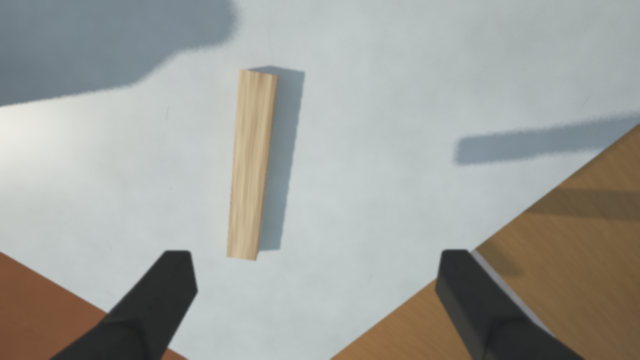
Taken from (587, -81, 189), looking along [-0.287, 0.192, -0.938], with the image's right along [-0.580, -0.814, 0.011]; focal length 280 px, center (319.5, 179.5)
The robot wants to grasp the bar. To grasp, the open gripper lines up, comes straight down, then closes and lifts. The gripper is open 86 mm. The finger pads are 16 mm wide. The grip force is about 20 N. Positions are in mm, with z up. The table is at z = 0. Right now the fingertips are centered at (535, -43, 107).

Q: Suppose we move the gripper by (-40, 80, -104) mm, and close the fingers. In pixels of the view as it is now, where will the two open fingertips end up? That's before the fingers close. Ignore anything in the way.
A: (210, 269) and (317, 268)

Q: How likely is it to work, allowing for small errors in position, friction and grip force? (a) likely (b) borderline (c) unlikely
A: c

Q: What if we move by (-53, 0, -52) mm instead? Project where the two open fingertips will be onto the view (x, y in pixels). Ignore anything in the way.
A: (295, 273) and (442, 273)

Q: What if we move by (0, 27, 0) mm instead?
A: (142, 307) and (372, 306)

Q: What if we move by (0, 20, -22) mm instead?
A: (182, 261) and (376, 260)
